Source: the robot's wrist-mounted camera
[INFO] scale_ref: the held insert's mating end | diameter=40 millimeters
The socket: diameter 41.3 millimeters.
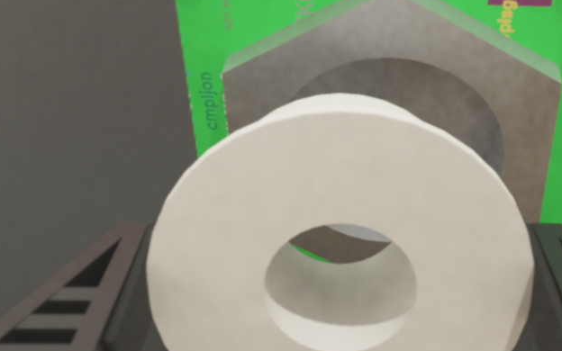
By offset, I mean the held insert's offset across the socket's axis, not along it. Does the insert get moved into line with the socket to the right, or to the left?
right
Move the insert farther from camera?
Yes
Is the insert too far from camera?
No
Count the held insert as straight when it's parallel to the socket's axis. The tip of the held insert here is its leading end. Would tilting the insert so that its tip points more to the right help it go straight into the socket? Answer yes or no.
yes
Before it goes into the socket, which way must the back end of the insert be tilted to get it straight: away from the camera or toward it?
The back end must be tilted 12.7° away from the camera.
